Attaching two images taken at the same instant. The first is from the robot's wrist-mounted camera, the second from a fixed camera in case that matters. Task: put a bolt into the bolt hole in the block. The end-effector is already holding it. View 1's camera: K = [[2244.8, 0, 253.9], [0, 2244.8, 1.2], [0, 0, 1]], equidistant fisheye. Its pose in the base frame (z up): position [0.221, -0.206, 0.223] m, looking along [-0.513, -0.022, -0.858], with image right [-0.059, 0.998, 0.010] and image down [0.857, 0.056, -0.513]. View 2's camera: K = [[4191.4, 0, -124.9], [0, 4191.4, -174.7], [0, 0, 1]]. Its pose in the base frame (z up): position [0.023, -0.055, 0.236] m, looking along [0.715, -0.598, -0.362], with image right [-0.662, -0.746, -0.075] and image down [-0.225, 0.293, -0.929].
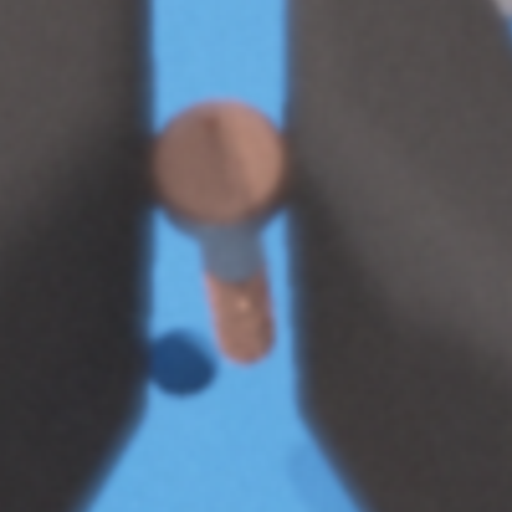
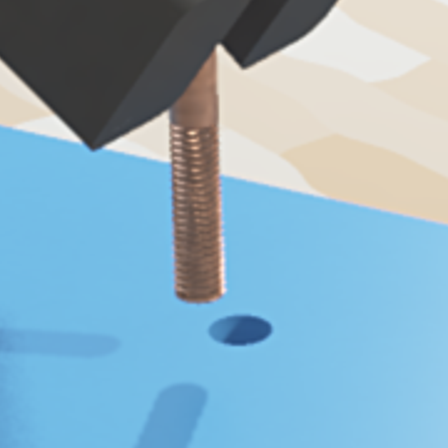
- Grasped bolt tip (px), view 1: (247, 338)
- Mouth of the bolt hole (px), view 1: (182, 362)
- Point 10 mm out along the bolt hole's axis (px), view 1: (178, 283)
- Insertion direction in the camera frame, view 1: [-0.01, 0.51, 0.86]
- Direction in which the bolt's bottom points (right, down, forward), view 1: [0.05, 0.48, 0.87]
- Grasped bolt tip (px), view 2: (199, 294)
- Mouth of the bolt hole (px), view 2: (240, 330)
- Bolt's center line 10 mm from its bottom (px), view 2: (194, 135)
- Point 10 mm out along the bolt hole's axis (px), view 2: (232, 178)
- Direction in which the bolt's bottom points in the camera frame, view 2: [0.05, 0.95, 0.30]
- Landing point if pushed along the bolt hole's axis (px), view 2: (202, 350)
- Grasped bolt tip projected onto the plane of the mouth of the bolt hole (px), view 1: (246, 366)

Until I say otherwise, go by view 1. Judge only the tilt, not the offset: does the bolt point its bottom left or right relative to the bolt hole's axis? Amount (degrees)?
Right, 4°

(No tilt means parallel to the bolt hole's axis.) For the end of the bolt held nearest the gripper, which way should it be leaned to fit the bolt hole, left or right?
right

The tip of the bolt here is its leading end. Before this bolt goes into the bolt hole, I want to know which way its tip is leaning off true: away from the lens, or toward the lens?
Away from the lens

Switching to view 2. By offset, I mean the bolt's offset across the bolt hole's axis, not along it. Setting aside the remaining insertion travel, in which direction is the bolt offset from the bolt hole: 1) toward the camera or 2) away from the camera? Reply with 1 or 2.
1

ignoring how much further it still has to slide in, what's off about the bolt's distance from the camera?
it's too close
